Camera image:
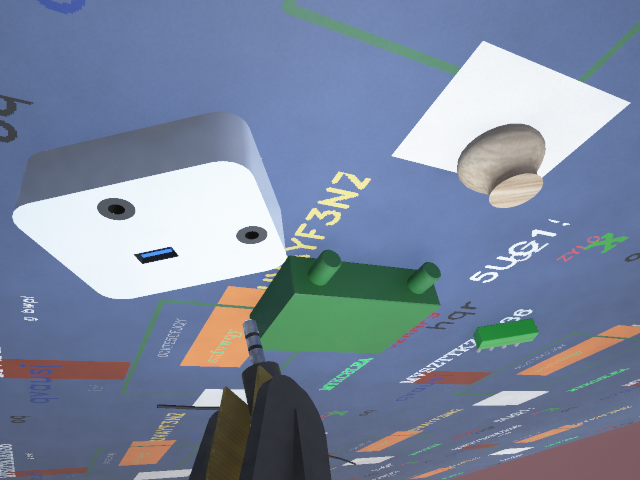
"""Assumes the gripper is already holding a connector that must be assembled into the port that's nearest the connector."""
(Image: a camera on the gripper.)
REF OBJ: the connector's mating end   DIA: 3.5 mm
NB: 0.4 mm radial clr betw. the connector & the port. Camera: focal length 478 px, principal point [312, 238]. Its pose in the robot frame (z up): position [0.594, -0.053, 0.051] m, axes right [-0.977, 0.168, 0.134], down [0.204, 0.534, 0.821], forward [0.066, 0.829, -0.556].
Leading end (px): [248, 321]
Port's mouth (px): [251, 235]
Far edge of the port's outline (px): [252, 239]
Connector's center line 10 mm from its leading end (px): [257, 356]
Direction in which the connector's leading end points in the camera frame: [-0.28, -0.73, 0.62]
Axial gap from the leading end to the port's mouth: 29 mm
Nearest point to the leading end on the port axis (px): [259, 326]
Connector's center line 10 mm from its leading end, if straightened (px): [251, 359]
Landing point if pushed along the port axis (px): [242, 229]

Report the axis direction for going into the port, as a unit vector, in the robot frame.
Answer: [0.00, 0.00, -1.00]

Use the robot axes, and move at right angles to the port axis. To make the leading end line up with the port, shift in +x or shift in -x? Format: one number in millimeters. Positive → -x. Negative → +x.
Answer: +2

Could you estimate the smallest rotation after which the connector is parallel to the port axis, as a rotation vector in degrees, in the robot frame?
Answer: [-4, 10, 0]

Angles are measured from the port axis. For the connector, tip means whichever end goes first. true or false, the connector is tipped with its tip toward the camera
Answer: false

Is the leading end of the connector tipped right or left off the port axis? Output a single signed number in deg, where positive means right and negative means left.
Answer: -8

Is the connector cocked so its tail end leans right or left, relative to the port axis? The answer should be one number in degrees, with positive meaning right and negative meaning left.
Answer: +8

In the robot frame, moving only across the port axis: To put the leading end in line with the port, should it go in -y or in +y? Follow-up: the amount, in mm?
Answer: +y, 4 mm

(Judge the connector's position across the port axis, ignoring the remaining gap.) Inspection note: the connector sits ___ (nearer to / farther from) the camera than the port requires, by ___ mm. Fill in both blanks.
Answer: Nearer to, 3 mm

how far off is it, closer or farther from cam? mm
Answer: closer, 3 mm

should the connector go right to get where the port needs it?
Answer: yes

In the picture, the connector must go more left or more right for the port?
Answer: More right
